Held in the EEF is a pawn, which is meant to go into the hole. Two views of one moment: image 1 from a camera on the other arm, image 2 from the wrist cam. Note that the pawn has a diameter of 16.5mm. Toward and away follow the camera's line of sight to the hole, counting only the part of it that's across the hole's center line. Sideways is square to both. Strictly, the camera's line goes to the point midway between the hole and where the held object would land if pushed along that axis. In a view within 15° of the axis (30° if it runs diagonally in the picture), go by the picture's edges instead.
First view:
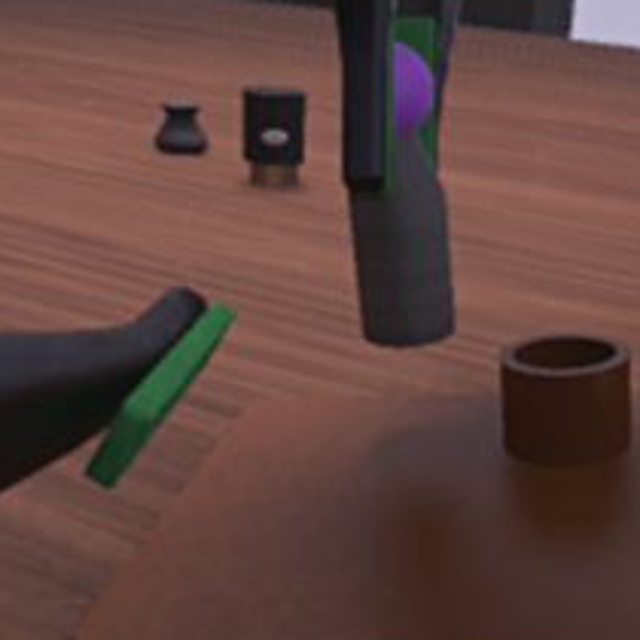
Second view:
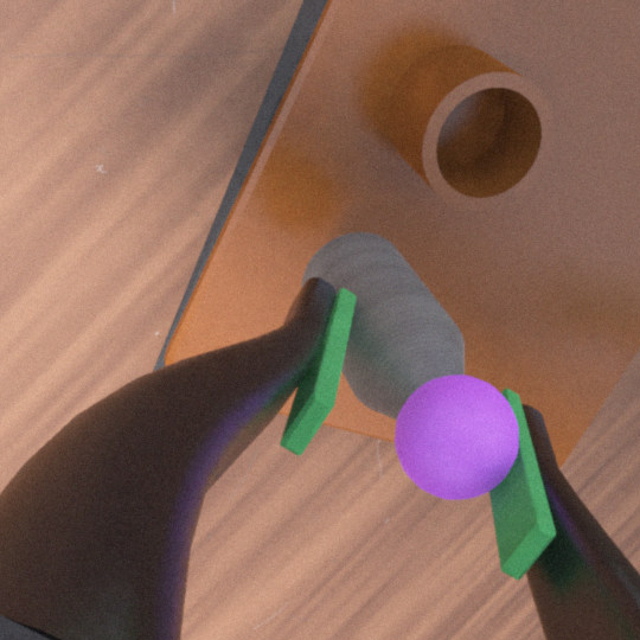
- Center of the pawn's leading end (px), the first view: (409, 333)
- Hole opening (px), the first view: (564, 352)
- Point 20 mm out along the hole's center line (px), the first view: (561, 232)
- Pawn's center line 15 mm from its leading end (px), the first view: (401, 249)
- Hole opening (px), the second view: (489, 144)
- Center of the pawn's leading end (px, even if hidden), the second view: (352, 280)
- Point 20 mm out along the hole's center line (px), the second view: (550, 194)
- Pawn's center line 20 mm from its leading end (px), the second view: (397, 346)
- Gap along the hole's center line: 1 mm
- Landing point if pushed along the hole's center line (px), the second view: (351, 277)
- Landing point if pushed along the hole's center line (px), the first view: (409, 338)
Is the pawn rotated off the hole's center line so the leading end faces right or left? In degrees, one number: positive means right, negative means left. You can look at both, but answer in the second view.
0
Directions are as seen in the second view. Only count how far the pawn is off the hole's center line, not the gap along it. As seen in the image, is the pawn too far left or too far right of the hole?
Too far left
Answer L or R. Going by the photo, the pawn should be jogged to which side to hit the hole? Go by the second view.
R
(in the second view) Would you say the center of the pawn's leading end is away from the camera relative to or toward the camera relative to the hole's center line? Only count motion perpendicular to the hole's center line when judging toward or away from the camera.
Away
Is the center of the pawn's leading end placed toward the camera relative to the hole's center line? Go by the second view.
No
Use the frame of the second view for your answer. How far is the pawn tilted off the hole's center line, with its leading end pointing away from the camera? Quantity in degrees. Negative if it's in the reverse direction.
-1
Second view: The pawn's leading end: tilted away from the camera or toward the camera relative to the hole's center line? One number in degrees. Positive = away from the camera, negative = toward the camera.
-1
